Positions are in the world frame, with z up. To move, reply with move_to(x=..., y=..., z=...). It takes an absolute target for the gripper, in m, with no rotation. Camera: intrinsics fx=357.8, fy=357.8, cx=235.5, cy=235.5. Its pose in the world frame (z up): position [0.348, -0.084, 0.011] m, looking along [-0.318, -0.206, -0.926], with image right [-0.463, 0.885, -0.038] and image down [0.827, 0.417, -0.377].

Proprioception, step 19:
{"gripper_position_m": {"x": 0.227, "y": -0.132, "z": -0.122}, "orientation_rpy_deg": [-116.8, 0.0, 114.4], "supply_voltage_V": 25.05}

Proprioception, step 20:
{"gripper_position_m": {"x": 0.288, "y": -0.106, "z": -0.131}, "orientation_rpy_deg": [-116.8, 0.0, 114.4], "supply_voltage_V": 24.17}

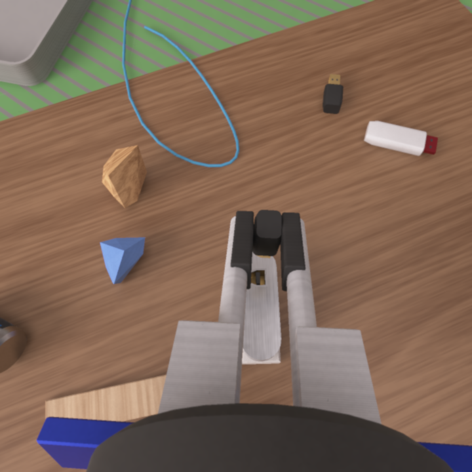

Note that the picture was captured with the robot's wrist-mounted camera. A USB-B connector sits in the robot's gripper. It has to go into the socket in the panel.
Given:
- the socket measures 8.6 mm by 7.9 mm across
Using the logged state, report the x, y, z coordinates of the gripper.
{"x": 0.288, "y": -0.106, "z": -0.131}
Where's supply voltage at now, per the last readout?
24.17 V
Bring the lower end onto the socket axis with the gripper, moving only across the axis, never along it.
move_to(x=0.294, y=-0.105, z=-0.131)
